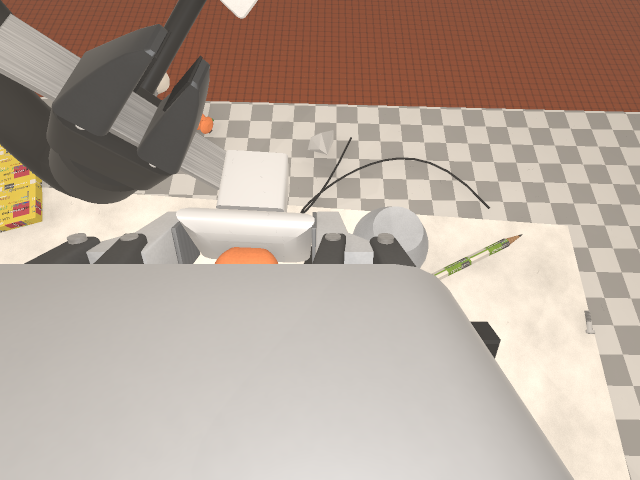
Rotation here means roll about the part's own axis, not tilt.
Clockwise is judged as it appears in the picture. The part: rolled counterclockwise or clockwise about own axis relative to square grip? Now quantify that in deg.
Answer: Clockwise, 4°
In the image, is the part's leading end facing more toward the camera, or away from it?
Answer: Away
